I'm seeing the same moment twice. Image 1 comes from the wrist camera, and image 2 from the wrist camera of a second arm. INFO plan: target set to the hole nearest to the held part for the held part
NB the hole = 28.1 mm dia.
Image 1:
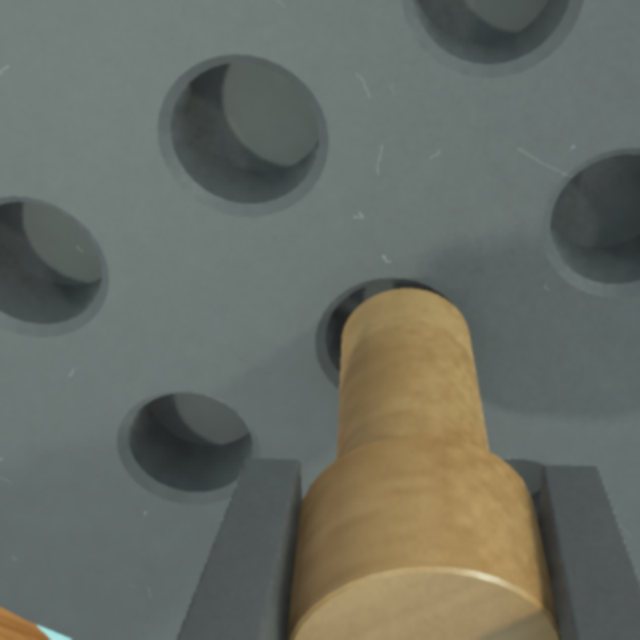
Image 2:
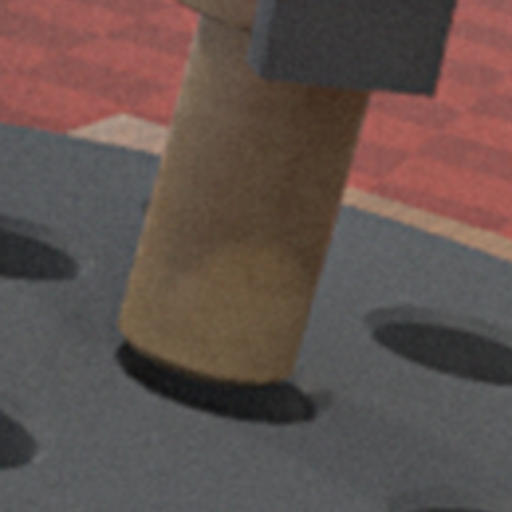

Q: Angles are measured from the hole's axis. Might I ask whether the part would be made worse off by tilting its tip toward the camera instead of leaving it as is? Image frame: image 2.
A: Yes
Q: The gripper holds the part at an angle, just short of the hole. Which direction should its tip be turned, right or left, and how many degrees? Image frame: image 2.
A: Right, 2 degrees
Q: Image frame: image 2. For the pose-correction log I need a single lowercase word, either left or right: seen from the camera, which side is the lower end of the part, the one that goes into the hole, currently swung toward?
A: left
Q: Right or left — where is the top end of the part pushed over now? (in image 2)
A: It is pushed over to the right.
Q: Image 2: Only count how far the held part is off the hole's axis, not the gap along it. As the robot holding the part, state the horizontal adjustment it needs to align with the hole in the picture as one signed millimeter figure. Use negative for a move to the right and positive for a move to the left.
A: -4 mm
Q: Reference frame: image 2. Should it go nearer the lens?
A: Yes
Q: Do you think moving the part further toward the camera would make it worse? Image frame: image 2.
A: No
